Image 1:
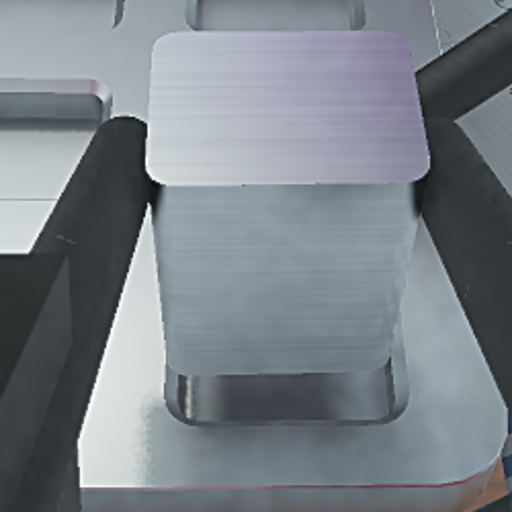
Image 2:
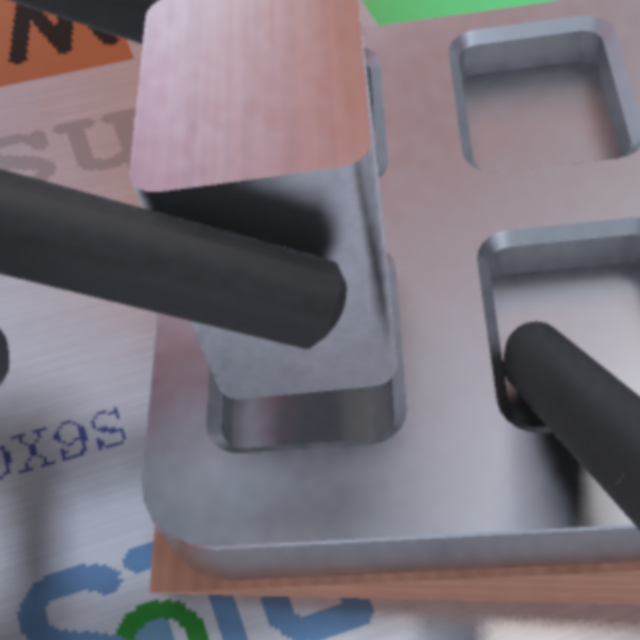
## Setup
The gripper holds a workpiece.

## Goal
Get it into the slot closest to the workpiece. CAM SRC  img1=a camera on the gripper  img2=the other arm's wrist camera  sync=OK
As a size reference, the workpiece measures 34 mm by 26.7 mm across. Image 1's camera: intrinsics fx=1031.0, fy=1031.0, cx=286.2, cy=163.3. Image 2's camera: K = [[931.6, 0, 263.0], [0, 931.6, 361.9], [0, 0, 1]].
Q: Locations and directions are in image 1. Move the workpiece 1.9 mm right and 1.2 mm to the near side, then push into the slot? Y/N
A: Yes. It's already straight, so go ahead.
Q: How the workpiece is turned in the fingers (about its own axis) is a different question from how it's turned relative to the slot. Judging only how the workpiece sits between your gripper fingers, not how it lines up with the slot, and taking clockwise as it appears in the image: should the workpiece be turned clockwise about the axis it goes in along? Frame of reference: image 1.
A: Yes
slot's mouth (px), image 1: (285,338)
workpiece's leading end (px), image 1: (276,298)
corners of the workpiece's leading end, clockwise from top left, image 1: (170,233), (374,229), (392,371), (165,376)
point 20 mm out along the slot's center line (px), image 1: (290,267)
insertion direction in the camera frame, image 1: [-0.04, 0.66, 0.75]
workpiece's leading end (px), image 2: (303,299)
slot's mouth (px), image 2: (304,343)
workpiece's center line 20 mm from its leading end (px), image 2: (282,212)
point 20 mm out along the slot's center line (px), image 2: (284,267)
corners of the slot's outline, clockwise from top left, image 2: (226,267), (383,251), (395,431), (217,443)
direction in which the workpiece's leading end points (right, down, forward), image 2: [0.18, 0.54, 0.82]
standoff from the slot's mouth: 9.6 mm
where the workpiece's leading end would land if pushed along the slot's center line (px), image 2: (312,333)
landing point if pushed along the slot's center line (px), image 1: (274,331)
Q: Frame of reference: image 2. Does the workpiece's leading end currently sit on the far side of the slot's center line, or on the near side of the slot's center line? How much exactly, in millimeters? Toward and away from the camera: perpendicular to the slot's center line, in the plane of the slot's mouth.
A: 1.5 mm to the far side
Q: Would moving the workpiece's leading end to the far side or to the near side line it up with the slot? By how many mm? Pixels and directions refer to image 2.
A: 1.5 mm to the near side
